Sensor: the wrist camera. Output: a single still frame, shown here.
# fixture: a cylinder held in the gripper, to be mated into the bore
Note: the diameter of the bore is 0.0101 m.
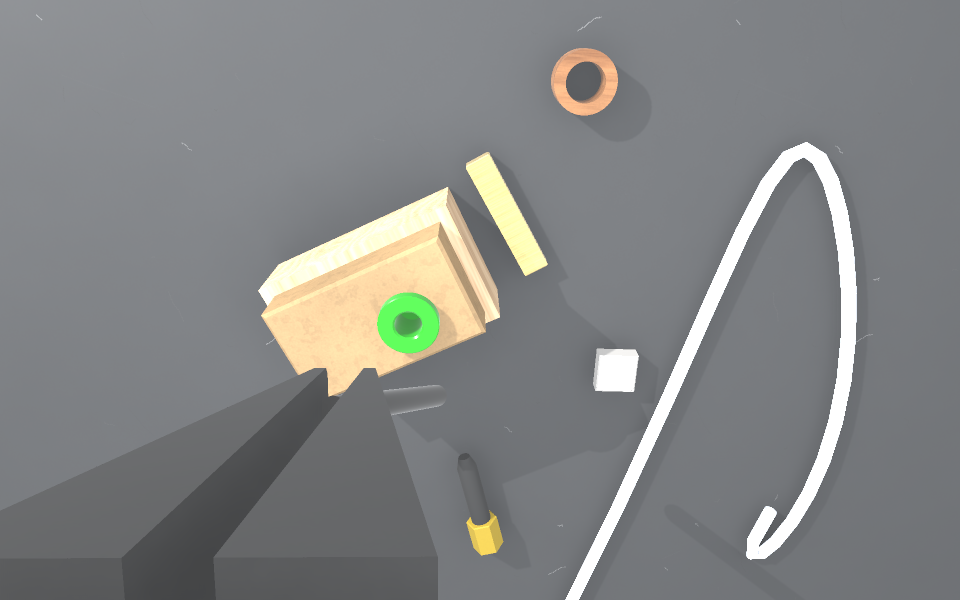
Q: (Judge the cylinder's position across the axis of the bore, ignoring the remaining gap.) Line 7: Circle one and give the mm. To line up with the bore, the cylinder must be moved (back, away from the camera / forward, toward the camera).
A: Forward, toward the camera, 18 mm
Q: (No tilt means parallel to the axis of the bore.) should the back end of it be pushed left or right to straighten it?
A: right
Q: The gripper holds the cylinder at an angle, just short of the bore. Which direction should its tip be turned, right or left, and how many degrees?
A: Left, 22 degrees
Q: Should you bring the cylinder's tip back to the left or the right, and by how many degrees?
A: The left, 22°
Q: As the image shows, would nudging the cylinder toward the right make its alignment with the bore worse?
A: Yes
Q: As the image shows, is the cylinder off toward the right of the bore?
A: Yes
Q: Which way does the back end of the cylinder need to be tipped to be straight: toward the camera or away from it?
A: The back end needs to be tipped away from the camera.
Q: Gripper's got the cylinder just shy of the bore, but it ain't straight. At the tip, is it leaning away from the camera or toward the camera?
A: Away
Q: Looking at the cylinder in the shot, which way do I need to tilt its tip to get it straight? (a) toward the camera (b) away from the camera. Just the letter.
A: a
